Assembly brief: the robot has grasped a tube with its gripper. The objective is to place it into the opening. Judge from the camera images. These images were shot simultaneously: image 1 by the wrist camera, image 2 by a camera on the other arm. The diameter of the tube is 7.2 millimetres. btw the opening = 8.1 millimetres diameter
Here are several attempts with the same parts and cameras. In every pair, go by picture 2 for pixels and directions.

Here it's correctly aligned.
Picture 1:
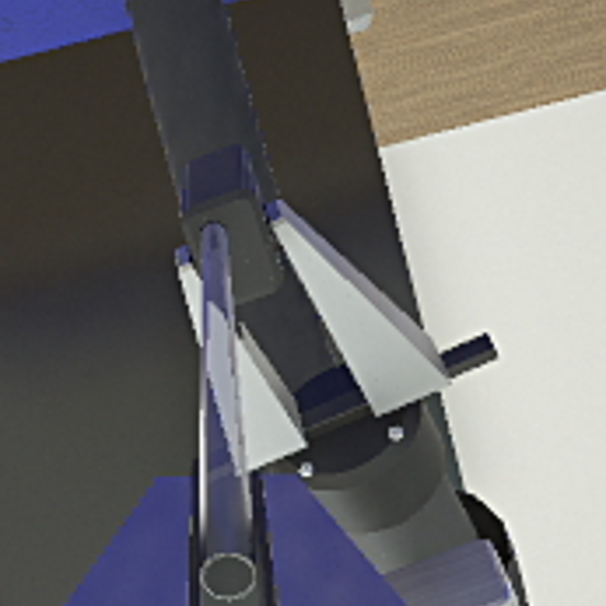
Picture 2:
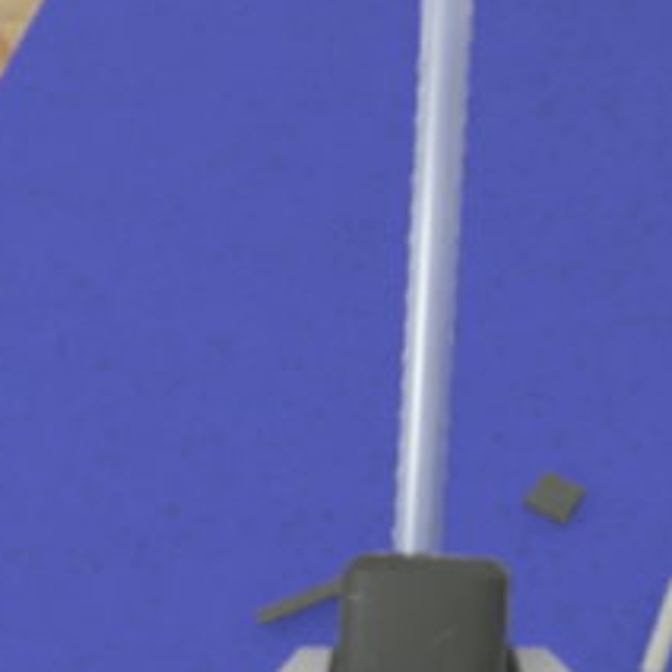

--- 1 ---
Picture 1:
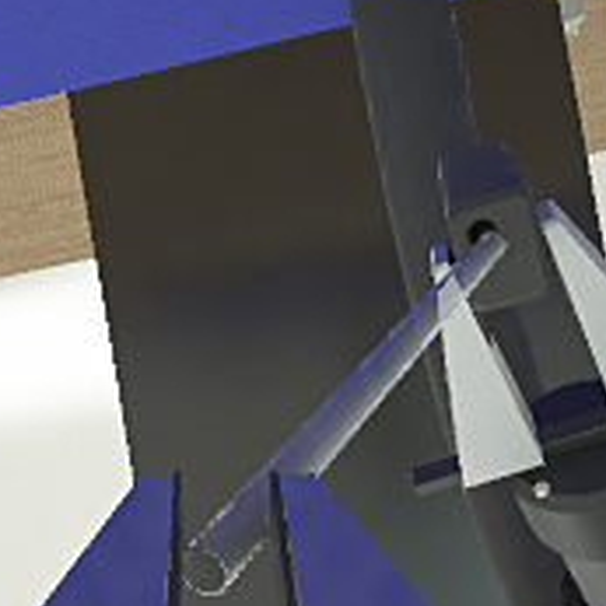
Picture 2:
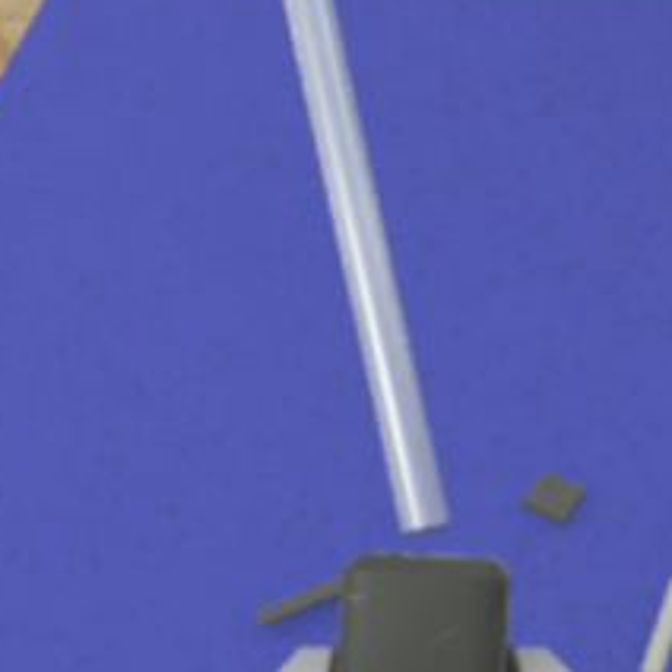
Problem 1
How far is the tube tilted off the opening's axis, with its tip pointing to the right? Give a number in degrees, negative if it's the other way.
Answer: 16

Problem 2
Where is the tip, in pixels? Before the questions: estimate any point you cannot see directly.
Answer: [426, 529]

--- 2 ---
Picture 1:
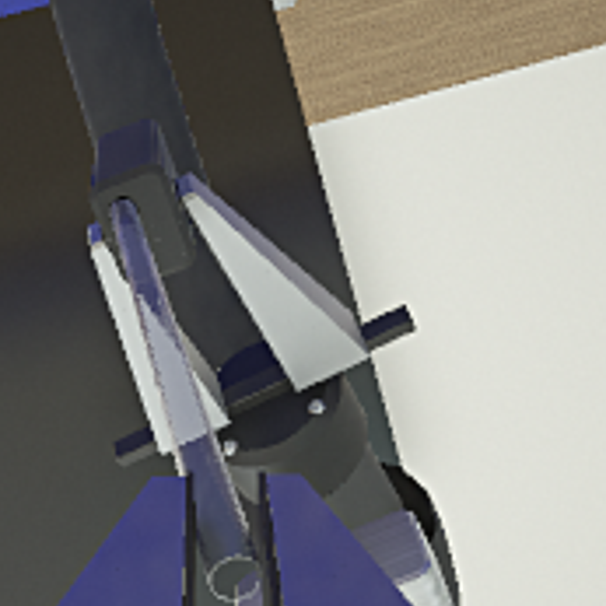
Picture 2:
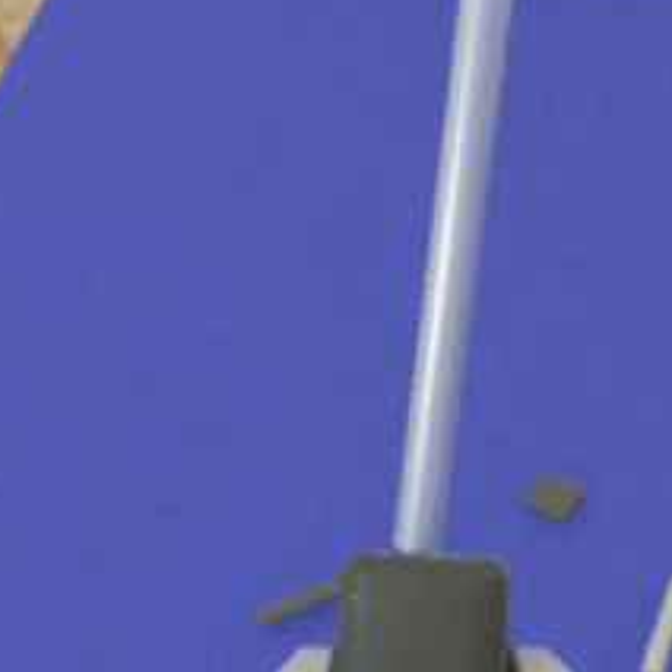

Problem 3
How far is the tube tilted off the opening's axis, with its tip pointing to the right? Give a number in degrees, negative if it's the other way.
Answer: -4

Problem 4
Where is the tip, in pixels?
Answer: [417, 550]

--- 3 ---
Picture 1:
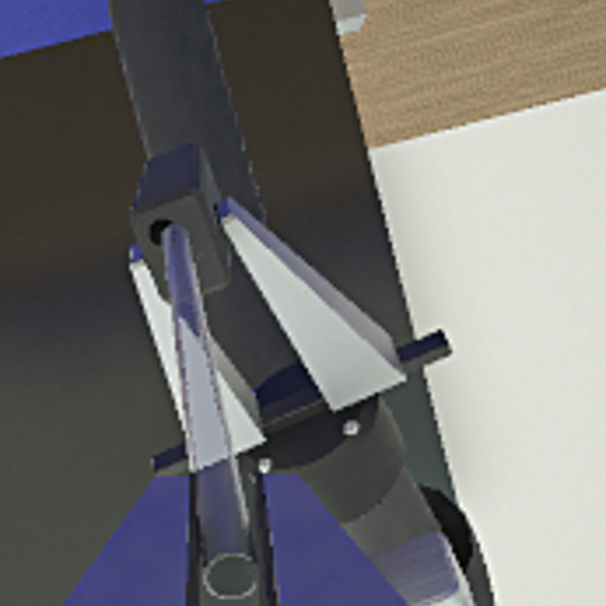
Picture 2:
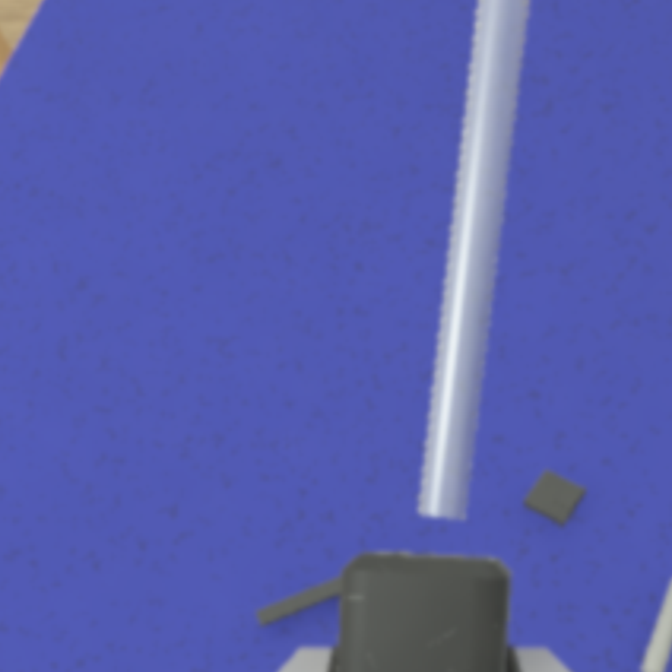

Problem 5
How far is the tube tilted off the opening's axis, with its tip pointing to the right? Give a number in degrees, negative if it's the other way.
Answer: -4

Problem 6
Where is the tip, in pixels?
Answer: [441, 516]

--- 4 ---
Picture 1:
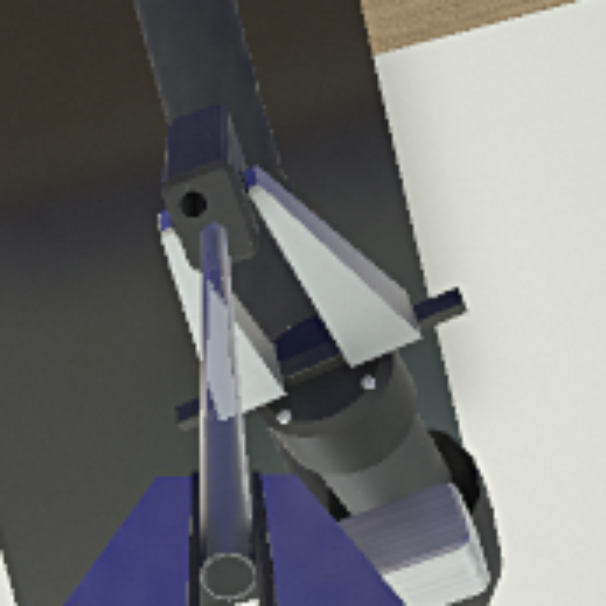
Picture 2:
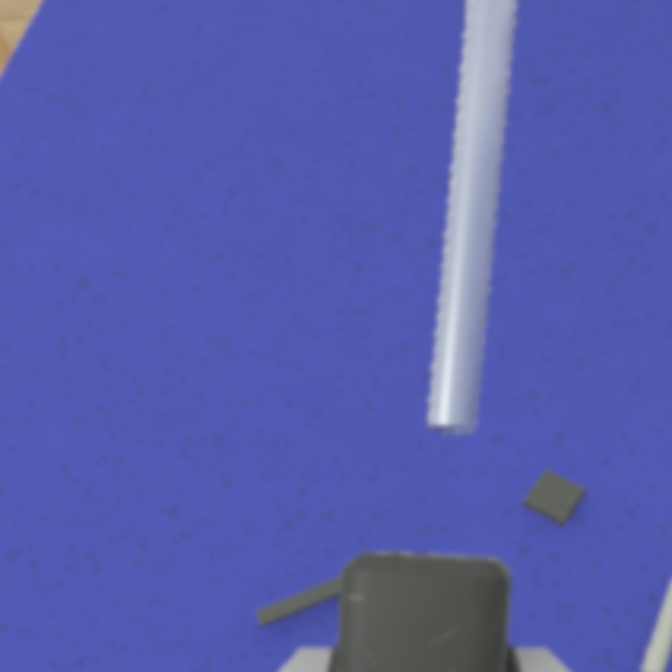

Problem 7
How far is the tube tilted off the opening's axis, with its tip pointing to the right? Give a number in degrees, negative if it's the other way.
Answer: -2

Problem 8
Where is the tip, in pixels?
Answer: [451, 429]
